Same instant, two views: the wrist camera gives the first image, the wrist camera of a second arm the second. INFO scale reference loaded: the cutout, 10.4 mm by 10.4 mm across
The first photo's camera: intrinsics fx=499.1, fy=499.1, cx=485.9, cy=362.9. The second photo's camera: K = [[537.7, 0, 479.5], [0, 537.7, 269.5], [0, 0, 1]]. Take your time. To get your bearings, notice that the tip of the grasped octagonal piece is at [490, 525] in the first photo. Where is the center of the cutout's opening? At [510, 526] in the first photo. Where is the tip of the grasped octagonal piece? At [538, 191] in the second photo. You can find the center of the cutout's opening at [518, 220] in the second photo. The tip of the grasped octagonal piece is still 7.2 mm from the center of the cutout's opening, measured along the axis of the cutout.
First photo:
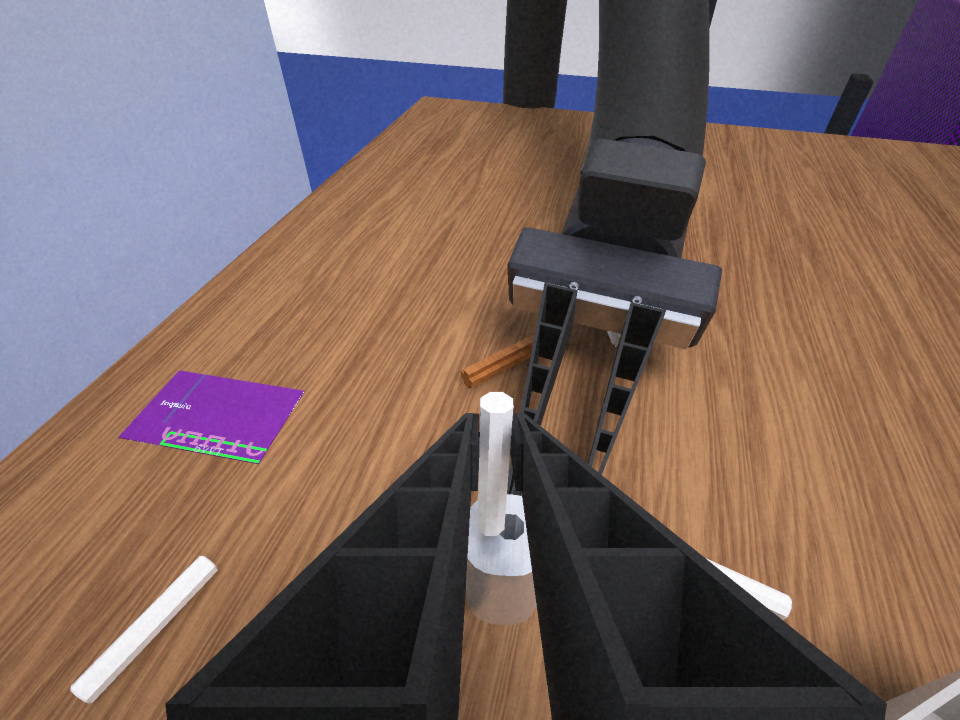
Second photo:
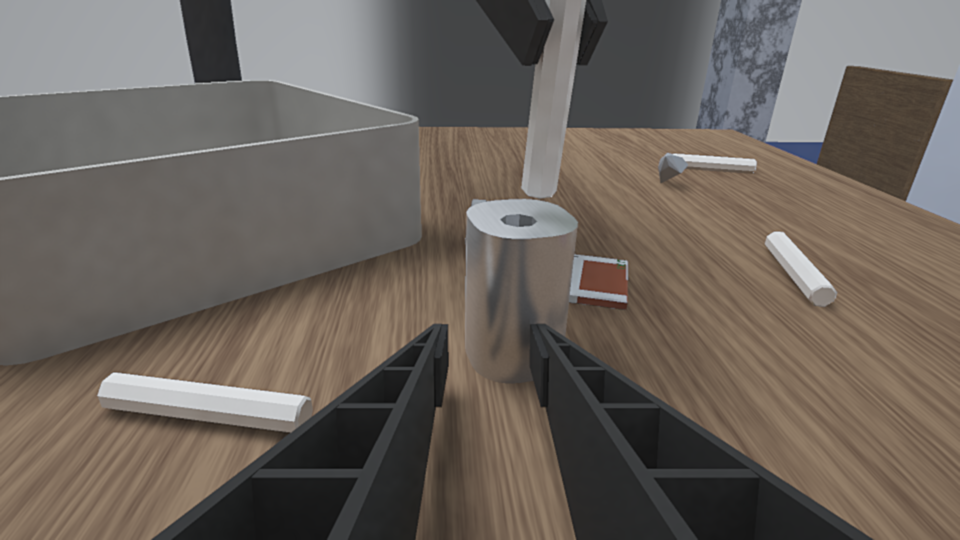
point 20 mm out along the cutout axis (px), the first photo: [512, 498]
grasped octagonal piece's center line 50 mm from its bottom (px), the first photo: [495, 423]
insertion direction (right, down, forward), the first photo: [-0.01, 0.72, 0.70]
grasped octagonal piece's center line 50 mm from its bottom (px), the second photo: [563, 10]
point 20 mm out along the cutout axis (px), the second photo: [522, 153]
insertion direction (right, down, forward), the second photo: [-0.02, 0.90, 0.44]
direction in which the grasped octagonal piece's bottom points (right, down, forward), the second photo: [-0.06, 0.82, 0.58]
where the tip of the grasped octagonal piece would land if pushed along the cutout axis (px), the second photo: [536, 214]
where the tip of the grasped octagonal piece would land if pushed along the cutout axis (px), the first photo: [490, 535]
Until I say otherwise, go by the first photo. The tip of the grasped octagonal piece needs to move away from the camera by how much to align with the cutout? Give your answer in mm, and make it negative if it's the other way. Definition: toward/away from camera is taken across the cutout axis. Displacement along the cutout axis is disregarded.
4.0
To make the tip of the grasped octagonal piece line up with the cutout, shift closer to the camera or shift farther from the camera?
farther
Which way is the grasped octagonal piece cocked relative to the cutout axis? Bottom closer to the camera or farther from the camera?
closer
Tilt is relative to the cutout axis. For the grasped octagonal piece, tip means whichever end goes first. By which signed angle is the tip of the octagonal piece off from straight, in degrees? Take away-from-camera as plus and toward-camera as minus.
-9.3°
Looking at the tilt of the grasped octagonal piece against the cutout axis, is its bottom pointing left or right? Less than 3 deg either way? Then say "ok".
ok
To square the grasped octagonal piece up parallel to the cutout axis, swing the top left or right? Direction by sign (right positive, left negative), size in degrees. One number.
-0.6
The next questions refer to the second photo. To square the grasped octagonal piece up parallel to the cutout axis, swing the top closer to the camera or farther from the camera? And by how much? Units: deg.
farther, 8.9 deg
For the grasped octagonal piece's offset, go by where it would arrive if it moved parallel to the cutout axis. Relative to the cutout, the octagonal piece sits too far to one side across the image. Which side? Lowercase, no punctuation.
right
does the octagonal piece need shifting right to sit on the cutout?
no
